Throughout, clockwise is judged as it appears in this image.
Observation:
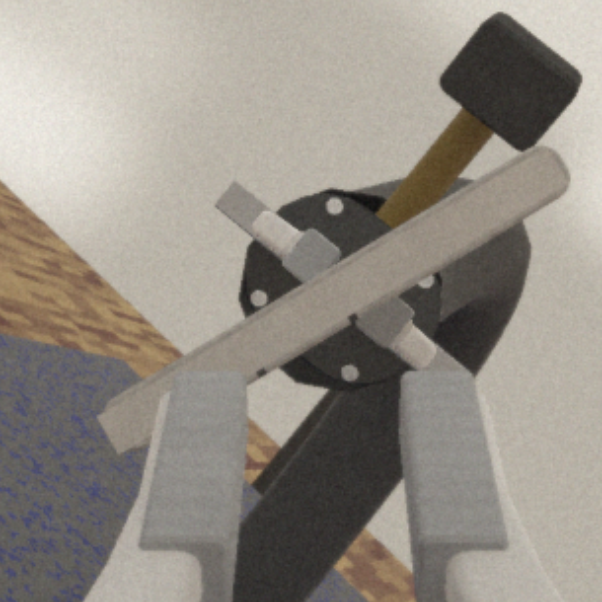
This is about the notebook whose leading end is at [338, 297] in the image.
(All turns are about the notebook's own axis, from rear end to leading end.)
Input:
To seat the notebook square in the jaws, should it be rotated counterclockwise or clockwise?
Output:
counterclockwise
